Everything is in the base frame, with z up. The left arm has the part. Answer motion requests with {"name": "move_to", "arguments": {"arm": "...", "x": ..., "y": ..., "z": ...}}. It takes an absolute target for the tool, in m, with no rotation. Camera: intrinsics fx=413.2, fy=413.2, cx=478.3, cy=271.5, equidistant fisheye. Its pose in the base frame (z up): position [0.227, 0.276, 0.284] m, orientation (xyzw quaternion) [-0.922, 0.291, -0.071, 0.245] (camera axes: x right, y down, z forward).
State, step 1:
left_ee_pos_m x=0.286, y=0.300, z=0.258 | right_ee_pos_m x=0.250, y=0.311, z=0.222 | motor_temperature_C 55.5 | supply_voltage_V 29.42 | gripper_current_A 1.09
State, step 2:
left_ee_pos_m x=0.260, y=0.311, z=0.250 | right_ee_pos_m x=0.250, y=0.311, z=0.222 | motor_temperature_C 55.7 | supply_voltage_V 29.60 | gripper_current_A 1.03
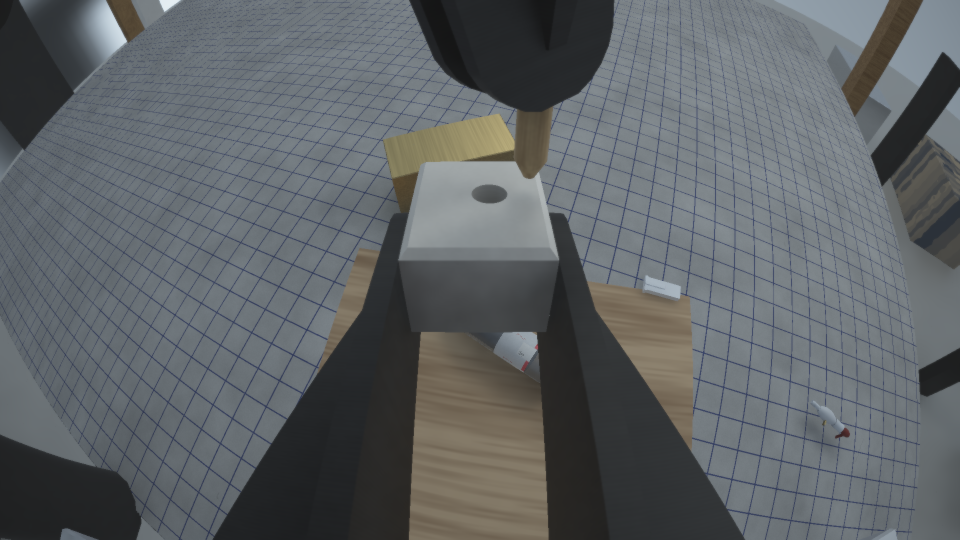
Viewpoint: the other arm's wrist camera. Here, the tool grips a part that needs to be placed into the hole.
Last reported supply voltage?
29.60 V

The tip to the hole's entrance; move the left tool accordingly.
{"name": "move_to", "arguments": {"arm": "left", "x": 0.254, "y": 0.313, "z": 0.248}}

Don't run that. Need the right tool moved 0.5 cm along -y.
{"name": "move_to", "arguments": {"arm": "right", "x": 0.250, "y": 0.306, "z": 0.222}}

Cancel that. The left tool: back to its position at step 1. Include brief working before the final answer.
Now at x=0.260, y=0.311, z=0.250
Move by x=0.026, y=-0.011, z=0.008
x: 0.260 + 0.026 = 0.286
y: 0.311 - 0.011 = 0.300
z: 0.250 + 0.008 = 0.258
Answer: {"name": "move_to", "arguments": {"arm": "left", "x": 0.286, "y": 0.300, "z": 0.258}}
